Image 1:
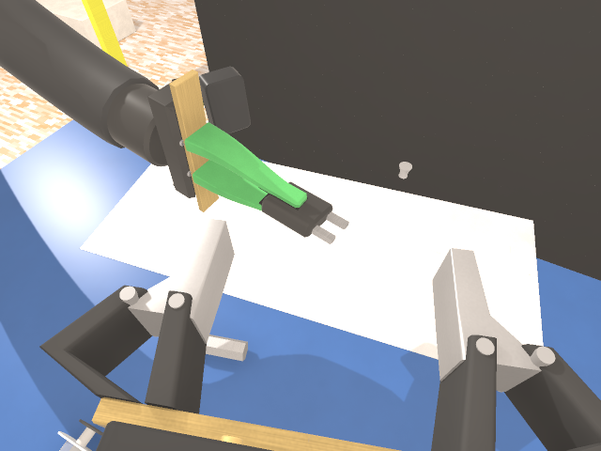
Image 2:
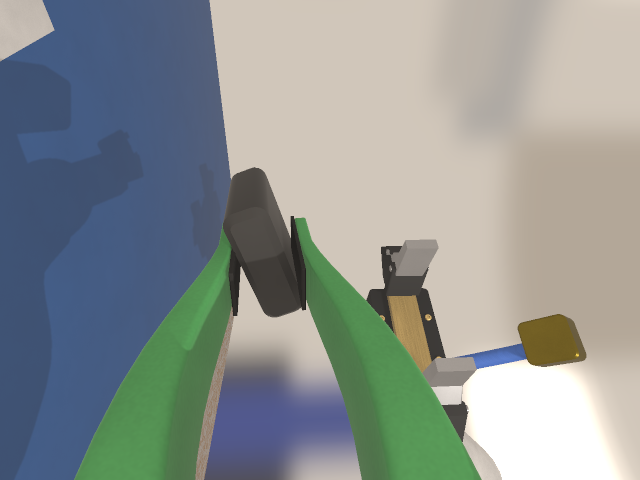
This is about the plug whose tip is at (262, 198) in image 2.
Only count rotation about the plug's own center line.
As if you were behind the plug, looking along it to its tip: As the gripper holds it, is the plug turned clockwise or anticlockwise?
Anticlockwise
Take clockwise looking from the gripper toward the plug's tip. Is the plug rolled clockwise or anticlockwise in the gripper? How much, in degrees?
Anticlockwise, 17.8°
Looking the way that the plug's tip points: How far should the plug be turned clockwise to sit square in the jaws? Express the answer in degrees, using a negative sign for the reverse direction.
17.8
